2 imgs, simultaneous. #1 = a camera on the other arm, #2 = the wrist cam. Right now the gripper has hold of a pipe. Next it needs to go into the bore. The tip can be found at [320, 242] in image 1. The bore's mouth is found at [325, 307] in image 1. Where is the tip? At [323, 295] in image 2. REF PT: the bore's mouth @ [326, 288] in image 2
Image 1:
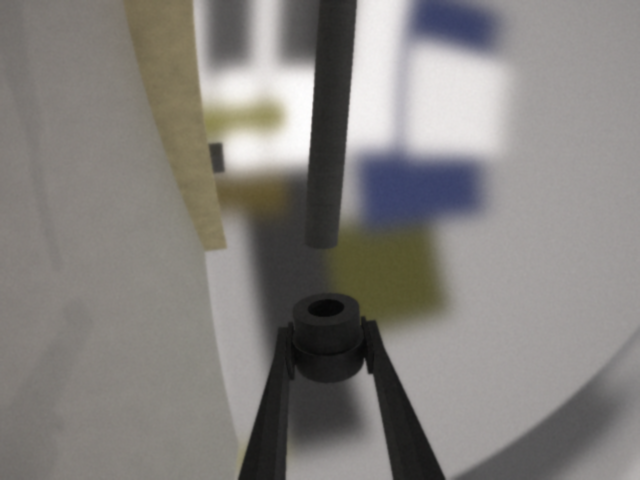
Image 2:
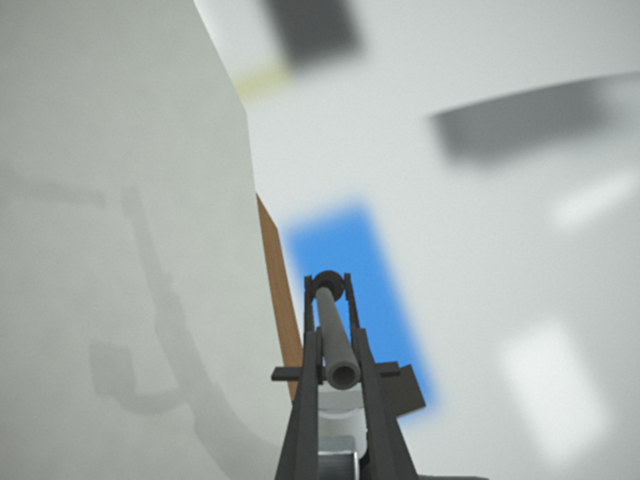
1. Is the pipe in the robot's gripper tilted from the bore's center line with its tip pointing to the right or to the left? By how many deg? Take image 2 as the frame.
Left, 8°
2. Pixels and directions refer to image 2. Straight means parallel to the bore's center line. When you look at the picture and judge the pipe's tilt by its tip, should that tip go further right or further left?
The tip should go further right.
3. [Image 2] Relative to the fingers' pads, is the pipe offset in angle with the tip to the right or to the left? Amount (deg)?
Left, 4°
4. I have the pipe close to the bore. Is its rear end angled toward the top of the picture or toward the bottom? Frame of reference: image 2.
Bottom
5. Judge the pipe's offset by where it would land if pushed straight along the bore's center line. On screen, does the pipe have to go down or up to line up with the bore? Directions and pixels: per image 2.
Up
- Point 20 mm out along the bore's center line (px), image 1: [321, 254]
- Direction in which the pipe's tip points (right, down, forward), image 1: [-0.07, 0.92, 0.38]
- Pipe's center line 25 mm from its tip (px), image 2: [325, 304]
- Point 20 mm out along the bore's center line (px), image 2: [324, 291]
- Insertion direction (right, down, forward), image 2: [0.11, 0.05, 0.99]
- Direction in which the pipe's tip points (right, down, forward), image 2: [-0.04, -0.04, 1.00]
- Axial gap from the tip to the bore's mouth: 24.6 mm
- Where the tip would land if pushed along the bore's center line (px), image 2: [326, 291]
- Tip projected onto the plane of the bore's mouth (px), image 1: [325, 310]
